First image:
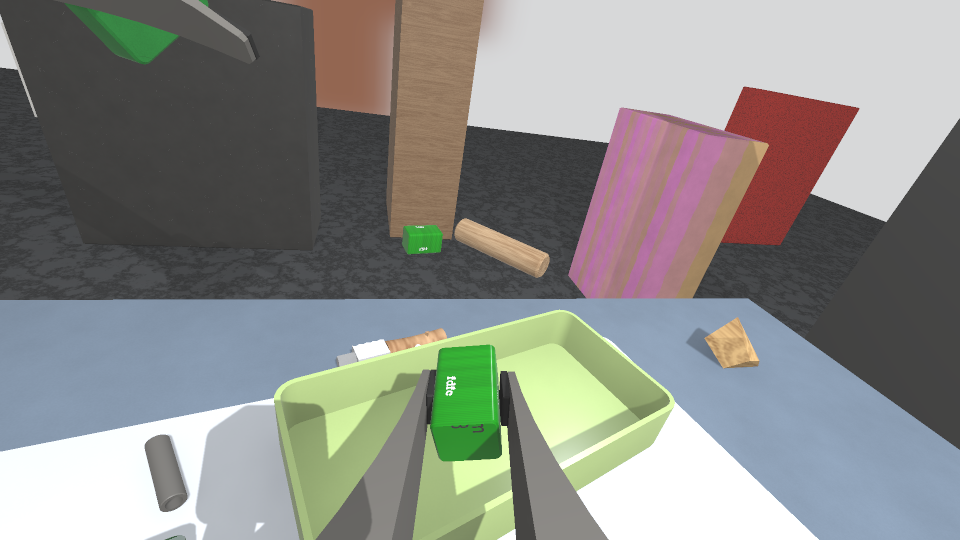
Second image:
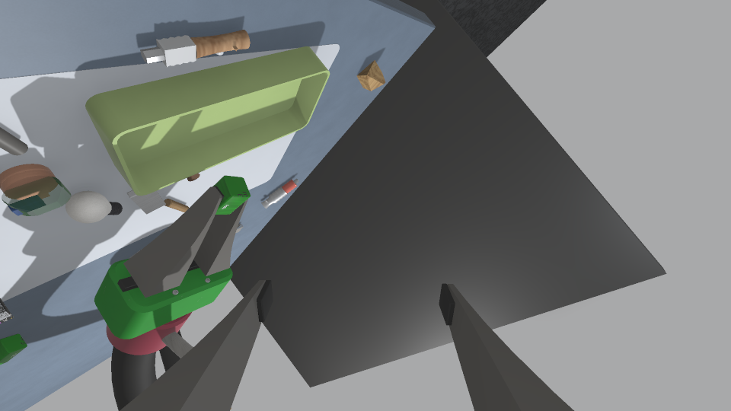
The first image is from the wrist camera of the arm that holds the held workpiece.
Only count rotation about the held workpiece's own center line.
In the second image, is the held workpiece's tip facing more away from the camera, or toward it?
toward
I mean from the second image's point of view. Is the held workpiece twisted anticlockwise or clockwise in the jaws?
clockwise
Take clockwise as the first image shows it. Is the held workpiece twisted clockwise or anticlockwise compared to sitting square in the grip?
anticlockwise
